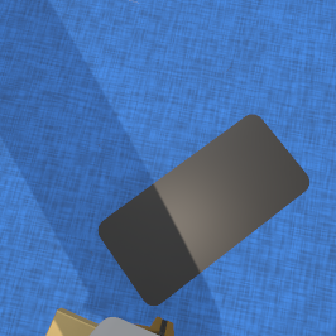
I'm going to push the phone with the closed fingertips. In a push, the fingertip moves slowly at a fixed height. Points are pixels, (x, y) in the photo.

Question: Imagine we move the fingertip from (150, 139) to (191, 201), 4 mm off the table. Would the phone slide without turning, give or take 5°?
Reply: No.
